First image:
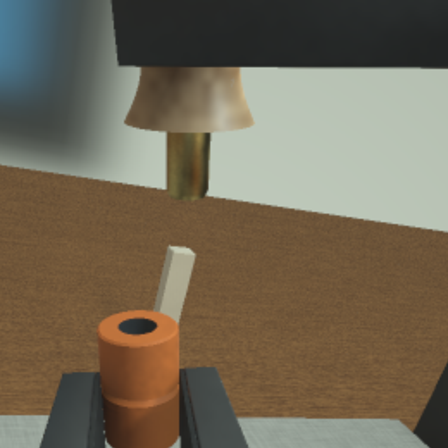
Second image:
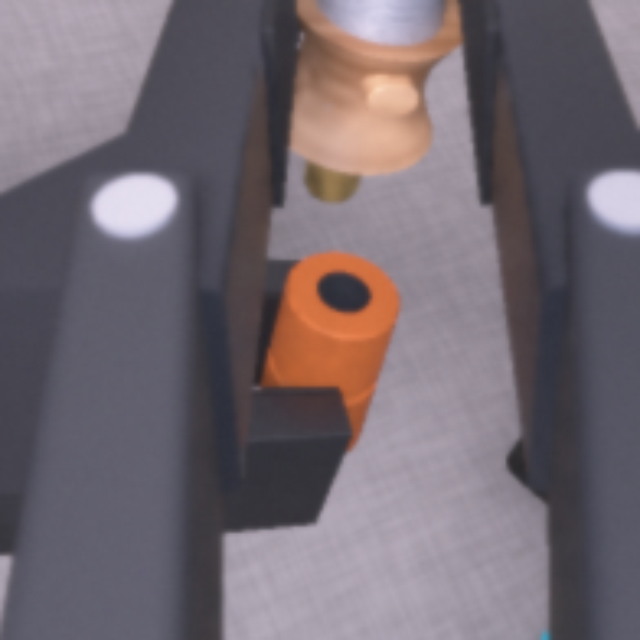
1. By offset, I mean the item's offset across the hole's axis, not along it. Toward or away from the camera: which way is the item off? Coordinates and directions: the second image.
Toward the camera
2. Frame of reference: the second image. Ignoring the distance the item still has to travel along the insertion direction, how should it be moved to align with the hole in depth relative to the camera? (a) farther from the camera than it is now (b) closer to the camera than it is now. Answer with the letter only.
a
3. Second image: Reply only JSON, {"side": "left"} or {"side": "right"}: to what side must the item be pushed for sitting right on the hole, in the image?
{"side": "right"}
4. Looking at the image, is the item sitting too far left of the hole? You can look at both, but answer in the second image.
Yes
